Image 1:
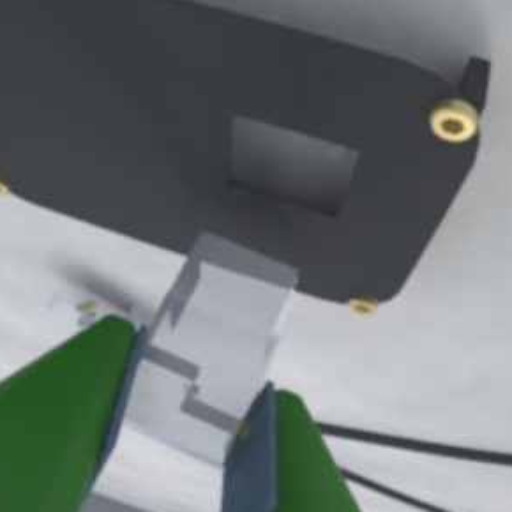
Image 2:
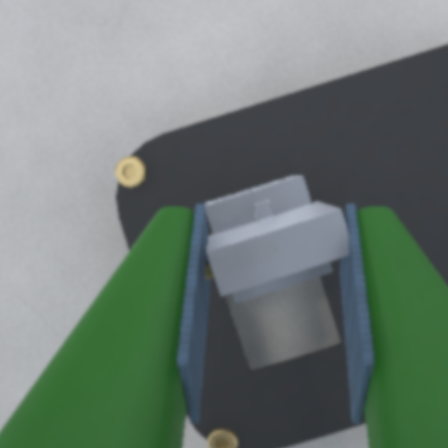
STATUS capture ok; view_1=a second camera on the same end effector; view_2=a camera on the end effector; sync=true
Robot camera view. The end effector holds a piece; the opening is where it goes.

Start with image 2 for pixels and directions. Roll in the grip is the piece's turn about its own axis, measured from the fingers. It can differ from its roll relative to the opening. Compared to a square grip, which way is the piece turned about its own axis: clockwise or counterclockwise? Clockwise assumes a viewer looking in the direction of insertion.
Counterclockwise
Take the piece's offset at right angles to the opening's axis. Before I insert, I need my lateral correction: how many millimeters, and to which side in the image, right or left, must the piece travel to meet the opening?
4 mm, right
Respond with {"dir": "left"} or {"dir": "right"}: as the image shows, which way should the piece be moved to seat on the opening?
{"dir": "right"}
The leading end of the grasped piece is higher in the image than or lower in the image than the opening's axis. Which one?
Higher
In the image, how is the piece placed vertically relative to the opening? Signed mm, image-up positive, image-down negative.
+18 mm
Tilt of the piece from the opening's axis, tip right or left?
Left
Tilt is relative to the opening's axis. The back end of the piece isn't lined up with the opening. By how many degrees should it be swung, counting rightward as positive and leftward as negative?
-5°
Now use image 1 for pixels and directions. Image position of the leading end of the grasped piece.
[247, 272]
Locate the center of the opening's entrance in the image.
[287, 169]
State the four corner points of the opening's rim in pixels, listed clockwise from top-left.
[230, 113], [359, 151], [337, 218], [226, 184]
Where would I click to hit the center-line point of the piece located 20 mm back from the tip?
[197, 373]
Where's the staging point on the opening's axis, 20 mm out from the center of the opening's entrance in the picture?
[247, 280]
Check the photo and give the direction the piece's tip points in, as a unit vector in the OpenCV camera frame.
[0.39, -0.75, 0.54]
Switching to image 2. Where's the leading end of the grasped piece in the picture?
[263, 233]
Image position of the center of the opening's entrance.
[281, 315]
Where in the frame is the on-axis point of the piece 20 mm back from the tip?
[273, 244]
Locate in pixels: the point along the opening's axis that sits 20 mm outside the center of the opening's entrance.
[282, 341]
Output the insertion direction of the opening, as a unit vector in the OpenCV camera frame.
[0.00, 0.08, 1.00]
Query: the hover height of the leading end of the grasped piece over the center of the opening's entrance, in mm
10
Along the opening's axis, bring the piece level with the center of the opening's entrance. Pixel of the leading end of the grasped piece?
[264, 227]
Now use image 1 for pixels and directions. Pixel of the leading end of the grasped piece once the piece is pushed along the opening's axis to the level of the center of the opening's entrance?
[265, 223]
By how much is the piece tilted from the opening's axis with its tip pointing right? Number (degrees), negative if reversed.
6
